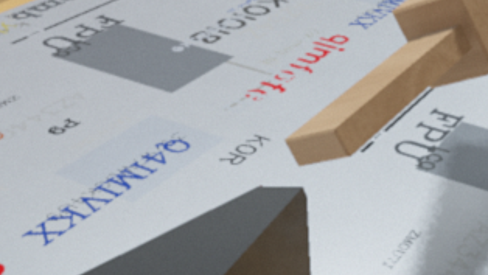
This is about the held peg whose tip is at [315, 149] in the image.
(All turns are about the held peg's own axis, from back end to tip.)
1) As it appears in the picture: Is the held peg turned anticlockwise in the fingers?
no
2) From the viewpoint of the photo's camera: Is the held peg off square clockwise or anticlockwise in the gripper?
clockwise
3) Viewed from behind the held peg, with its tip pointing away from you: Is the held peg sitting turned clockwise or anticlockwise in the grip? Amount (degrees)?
anticlockwise, 29 deg
